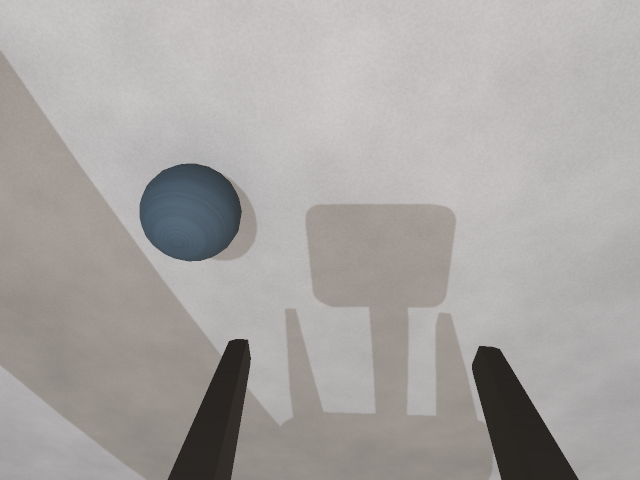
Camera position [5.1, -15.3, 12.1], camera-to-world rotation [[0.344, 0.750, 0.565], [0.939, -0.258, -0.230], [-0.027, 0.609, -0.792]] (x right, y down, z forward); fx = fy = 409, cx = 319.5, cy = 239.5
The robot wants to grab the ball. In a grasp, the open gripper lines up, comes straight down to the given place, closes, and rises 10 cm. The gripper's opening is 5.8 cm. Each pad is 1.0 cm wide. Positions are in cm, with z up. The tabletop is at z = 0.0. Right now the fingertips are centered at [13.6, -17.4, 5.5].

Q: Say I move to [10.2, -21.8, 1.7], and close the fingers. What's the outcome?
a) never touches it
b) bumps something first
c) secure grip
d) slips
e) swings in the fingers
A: c
